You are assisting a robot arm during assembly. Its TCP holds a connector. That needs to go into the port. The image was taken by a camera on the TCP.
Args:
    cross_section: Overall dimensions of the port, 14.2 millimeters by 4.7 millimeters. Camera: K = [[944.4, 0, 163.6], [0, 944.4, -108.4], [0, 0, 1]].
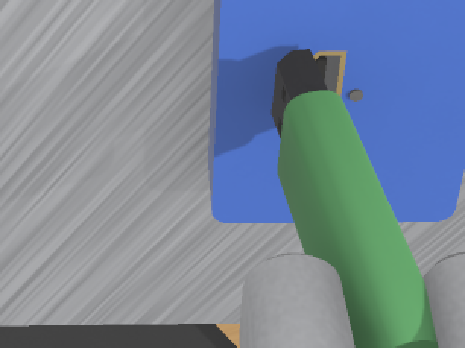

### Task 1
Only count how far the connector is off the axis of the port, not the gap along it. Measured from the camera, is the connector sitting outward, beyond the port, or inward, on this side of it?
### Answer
Inward

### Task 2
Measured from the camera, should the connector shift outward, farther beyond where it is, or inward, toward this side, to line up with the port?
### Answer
Outward

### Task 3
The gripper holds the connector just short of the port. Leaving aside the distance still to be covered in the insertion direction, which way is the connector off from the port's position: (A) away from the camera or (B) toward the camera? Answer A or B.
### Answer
B

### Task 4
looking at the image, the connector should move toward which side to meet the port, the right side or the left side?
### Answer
the right side

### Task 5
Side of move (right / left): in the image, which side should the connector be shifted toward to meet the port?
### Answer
Right

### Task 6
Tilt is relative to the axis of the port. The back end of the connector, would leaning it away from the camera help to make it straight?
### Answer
No

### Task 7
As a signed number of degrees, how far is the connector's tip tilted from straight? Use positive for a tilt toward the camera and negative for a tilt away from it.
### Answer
+6.3°

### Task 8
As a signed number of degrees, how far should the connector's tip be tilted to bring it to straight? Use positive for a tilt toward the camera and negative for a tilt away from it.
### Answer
-6.3°

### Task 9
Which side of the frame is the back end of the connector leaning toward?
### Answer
Right

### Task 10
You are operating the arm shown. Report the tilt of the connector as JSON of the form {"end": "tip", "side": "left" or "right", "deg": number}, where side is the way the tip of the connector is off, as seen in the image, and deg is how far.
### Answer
{"end": "tip", "side": "left", "deg": 7.8}
